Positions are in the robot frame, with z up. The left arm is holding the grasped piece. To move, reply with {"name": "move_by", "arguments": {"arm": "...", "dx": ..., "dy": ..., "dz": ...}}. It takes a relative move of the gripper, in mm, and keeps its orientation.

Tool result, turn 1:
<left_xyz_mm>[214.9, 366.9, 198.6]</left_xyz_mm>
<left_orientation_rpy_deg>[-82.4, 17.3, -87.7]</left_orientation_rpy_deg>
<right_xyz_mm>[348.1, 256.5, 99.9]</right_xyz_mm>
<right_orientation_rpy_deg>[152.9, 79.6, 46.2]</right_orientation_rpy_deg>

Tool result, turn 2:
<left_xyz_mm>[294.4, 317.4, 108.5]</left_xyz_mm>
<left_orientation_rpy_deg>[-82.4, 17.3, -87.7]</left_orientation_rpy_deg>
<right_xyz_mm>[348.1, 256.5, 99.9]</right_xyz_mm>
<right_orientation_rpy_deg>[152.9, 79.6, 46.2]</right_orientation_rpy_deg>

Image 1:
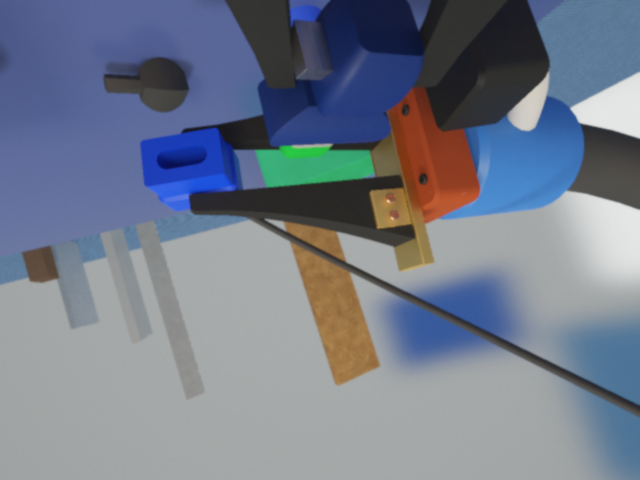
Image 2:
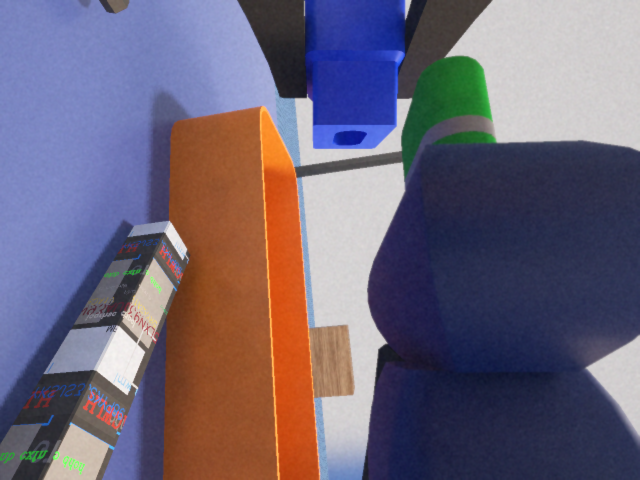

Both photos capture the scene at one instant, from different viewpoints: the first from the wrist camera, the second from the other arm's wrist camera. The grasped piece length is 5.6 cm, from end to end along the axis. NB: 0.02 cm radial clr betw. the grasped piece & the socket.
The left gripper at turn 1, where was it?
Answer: [214.9, 366.9, 198.6]
